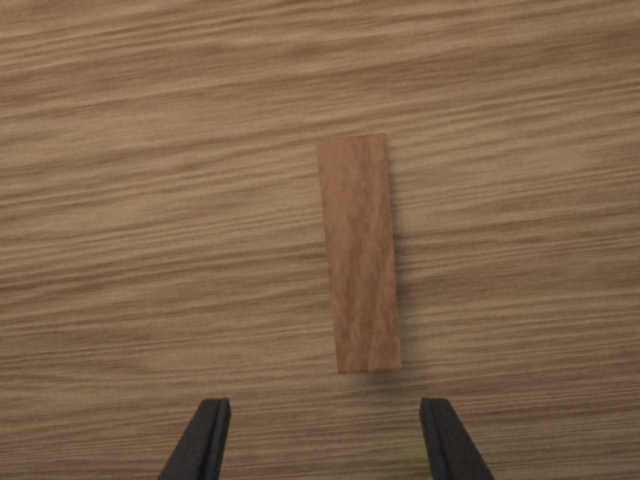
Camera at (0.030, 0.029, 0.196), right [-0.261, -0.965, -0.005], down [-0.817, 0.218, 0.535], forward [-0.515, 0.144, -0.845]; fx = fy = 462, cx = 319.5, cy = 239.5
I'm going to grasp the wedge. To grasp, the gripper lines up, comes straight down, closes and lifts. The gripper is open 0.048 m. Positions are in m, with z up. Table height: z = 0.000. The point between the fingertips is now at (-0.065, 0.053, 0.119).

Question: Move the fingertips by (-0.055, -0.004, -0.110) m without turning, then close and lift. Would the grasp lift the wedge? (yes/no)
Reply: yes
